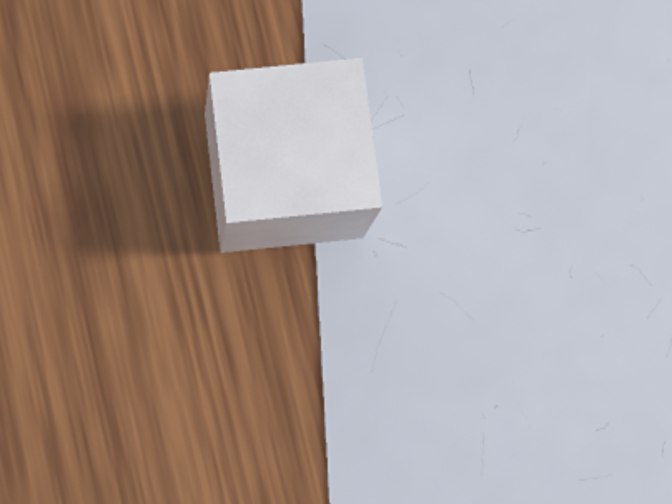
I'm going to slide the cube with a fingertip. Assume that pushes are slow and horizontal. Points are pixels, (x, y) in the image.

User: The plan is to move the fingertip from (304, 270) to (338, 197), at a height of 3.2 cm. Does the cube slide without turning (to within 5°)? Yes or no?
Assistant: No
